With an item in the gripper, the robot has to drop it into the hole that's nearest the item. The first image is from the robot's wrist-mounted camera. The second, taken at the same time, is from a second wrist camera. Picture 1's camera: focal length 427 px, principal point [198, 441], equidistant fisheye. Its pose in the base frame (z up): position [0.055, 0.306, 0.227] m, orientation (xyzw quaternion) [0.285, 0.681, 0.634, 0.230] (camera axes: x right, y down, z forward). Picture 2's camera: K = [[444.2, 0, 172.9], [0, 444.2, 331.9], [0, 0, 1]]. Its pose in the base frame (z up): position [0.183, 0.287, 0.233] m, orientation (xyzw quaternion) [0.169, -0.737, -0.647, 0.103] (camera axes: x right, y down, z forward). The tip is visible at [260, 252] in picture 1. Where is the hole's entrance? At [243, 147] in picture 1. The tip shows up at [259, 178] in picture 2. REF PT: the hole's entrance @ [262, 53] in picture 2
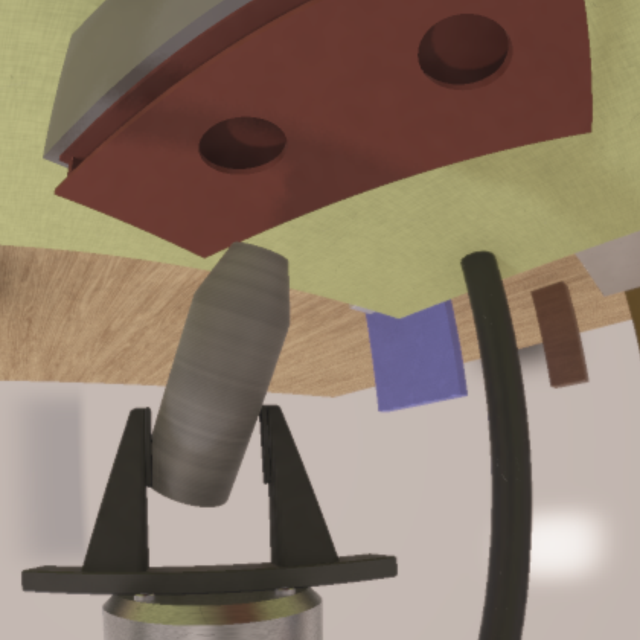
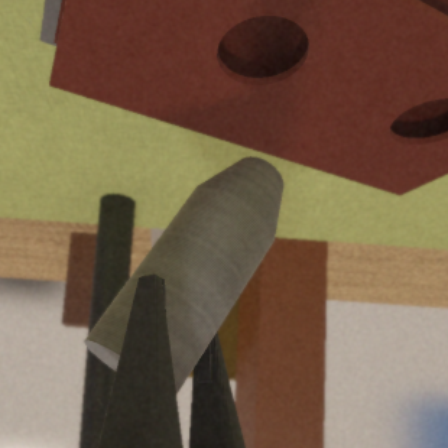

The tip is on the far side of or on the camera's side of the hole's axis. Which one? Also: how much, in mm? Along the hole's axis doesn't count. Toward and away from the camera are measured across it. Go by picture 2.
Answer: Far side, 0.6 mm
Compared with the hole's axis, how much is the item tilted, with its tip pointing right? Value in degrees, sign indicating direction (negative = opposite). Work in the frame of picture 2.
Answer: 26
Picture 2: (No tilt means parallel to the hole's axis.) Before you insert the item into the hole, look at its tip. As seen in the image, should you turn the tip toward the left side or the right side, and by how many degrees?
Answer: The left side, 26 degrees
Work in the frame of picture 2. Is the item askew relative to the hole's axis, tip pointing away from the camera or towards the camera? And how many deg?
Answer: Away, 15 deg
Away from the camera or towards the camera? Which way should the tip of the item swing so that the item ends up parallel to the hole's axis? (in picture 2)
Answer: Towards
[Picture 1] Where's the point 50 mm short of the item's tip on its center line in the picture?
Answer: [207, 415]
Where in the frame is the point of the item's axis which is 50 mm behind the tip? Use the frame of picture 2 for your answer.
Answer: [174, 303]
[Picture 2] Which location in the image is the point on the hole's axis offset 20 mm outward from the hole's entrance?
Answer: [259, 110]
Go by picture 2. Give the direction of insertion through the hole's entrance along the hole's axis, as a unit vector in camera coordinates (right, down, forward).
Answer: [0.07, -0.99, 0.14]
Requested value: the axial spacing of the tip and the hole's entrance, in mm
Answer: 42.7 mm
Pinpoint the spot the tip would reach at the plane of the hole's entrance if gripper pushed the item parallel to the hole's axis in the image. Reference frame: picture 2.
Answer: [264, 55]
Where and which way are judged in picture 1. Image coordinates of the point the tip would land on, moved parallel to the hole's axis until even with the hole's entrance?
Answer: [245, 146]
